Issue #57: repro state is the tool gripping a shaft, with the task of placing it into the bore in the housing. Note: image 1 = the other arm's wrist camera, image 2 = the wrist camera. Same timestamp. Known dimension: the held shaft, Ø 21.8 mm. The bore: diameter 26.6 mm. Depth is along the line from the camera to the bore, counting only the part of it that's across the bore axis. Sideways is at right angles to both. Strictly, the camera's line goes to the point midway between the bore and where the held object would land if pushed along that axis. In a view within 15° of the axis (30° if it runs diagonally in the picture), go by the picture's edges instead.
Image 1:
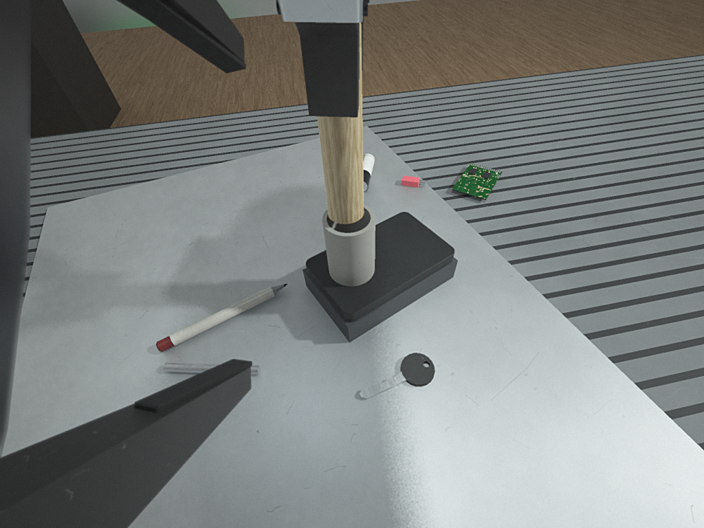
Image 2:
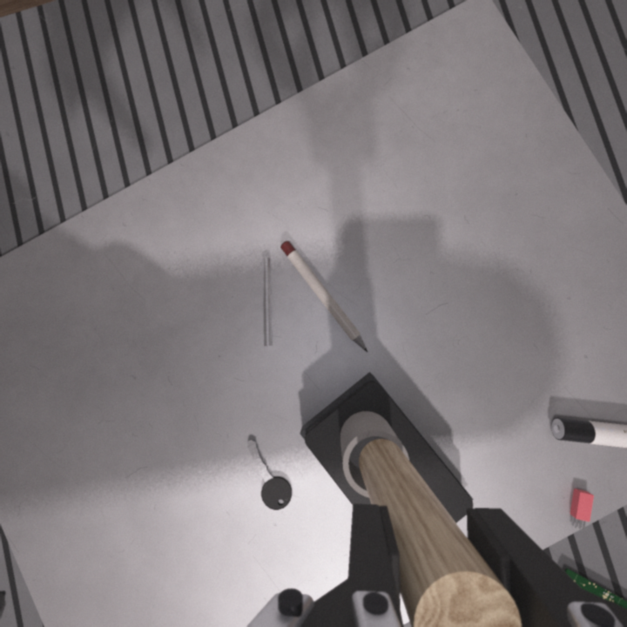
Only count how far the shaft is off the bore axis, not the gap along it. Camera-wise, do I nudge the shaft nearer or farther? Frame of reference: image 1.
nearer
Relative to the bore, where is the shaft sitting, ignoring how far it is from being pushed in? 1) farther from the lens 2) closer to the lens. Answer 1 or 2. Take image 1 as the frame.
1
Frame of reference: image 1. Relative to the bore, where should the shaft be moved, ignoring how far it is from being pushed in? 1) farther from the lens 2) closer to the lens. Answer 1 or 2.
2
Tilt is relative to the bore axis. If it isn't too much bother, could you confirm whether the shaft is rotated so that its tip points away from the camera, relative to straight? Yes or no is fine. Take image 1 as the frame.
No
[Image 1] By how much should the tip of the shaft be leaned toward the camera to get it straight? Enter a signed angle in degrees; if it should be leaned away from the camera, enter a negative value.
-2°
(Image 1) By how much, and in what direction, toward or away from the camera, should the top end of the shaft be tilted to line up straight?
2° toward the camera
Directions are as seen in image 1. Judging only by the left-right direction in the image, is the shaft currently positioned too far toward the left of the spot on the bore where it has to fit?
Yes
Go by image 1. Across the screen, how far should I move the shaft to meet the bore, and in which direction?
1 mm to the right
